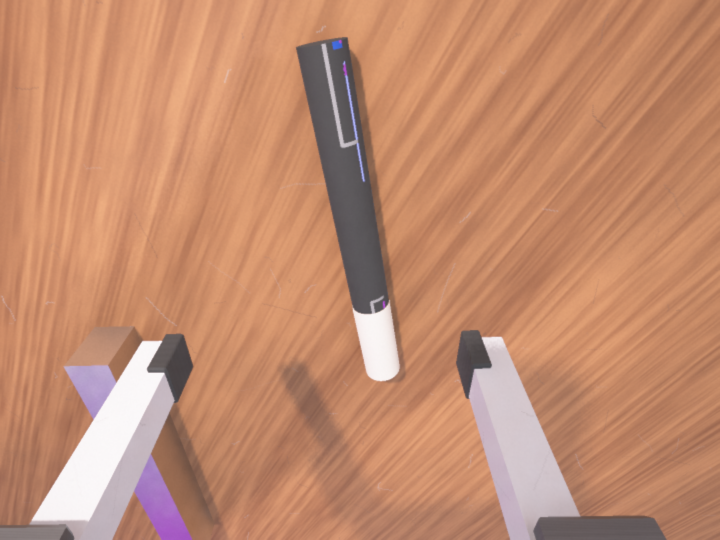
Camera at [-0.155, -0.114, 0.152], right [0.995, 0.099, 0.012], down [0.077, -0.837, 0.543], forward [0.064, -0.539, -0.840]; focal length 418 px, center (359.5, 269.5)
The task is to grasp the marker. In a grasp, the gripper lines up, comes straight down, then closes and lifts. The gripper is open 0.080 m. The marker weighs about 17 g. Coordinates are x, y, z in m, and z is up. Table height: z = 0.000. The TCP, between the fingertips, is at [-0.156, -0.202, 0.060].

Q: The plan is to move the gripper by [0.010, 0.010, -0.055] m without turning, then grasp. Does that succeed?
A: Yes.

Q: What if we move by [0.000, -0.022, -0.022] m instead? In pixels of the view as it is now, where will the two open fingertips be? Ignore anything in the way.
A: [216, 351] and [432, 349]

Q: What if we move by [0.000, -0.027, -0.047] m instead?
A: [233, 318] and [420, 316]

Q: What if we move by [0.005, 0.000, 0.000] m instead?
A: [205, 352] and [473, 348]
